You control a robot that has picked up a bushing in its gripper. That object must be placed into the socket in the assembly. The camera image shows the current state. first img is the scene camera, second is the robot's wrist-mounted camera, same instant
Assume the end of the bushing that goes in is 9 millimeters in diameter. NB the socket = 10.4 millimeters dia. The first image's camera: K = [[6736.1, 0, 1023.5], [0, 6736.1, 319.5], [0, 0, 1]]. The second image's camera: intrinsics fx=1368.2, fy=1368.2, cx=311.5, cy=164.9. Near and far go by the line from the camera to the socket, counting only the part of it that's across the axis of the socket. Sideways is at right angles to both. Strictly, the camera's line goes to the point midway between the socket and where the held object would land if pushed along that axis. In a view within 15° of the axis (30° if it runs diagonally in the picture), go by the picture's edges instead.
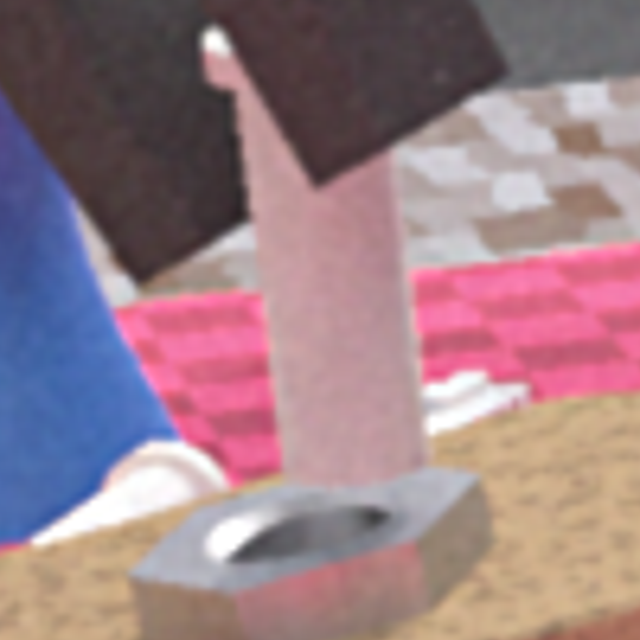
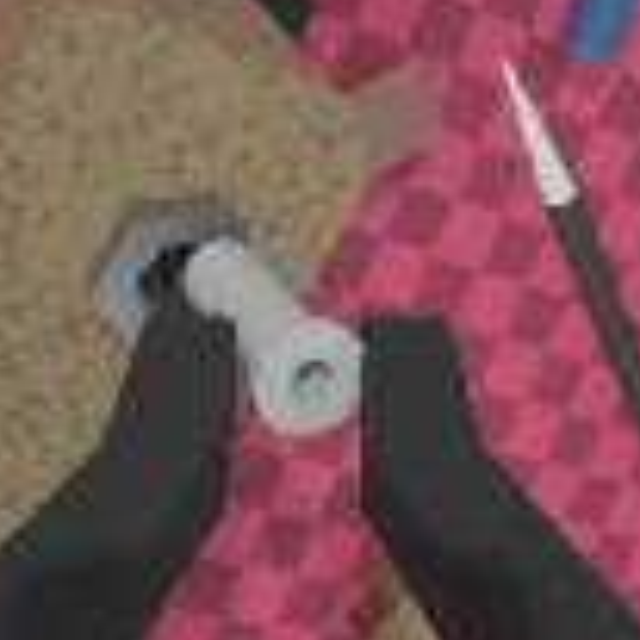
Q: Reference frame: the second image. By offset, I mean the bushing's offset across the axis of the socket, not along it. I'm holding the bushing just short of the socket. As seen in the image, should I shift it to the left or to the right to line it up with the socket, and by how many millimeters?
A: To the left, 4 mm
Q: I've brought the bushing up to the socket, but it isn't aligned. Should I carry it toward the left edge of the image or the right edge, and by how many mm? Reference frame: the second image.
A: The left edge, 4 mm
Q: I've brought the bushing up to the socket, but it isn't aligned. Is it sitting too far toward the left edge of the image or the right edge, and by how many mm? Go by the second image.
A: The right edge, 4 mm
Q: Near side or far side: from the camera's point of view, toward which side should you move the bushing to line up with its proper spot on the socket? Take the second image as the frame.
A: Far side
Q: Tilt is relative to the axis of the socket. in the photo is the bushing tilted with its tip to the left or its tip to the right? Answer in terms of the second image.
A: left
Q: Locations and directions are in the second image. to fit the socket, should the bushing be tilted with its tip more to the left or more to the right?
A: right
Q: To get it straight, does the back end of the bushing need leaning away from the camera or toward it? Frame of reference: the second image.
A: Away from the camera
